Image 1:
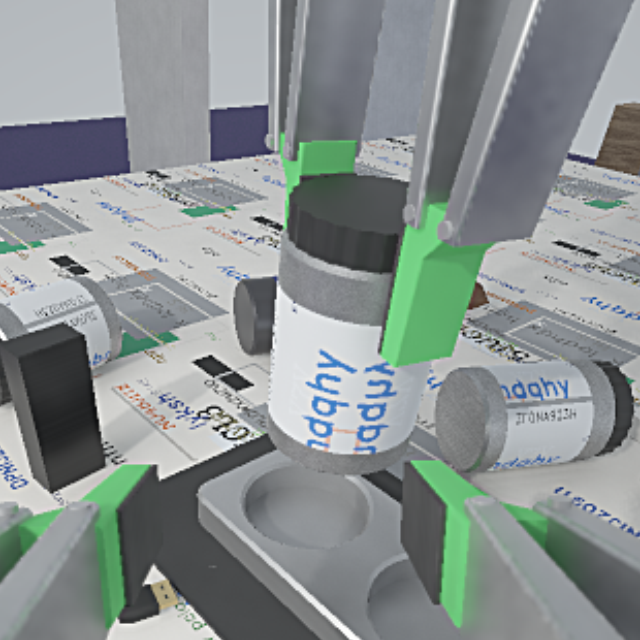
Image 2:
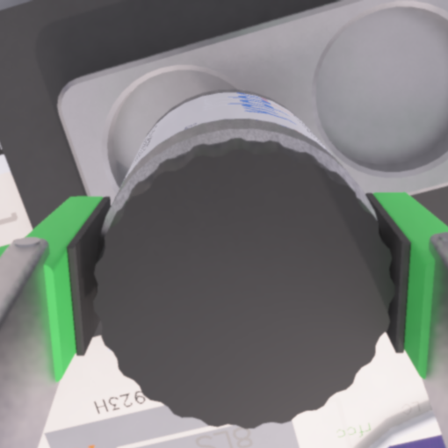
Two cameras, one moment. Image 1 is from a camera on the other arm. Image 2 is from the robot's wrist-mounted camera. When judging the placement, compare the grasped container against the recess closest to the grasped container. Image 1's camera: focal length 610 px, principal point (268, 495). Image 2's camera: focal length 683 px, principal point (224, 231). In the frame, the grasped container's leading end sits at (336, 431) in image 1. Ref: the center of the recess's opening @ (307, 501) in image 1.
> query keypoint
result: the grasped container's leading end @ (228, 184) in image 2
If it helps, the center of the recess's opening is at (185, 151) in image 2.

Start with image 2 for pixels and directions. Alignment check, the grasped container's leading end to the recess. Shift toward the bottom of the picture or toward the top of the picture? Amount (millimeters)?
0.1 mm up
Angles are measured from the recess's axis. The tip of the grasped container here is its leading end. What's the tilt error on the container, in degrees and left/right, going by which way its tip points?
2° left
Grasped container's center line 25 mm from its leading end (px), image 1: (345, 382)
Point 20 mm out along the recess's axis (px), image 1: (310, 470)
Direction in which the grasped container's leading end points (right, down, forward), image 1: [-0.07, 0.73, 0.68]
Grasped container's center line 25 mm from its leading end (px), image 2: (231, 204)
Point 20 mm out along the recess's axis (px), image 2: (182, 162)
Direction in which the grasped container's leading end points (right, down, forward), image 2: [-0.03, -0.30, 0.95]
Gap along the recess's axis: 55.1 mm
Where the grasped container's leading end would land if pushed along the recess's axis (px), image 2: (230, 152)
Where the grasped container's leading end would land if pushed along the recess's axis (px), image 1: (323, 523)
